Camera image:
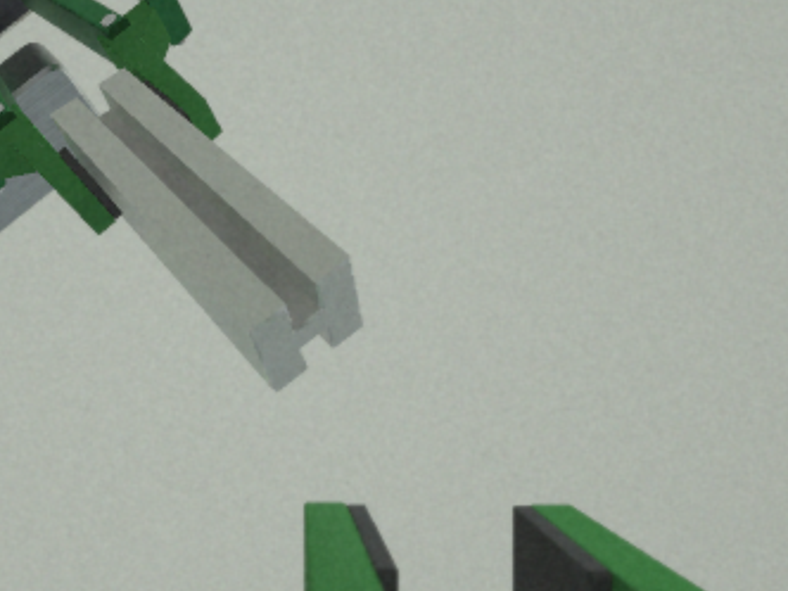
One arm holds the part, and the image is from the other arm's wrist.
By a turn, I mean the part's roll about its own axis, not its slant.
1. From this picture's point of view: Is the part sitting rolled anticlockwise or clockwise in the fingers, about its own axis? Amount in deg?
Clockwise, 7.8°
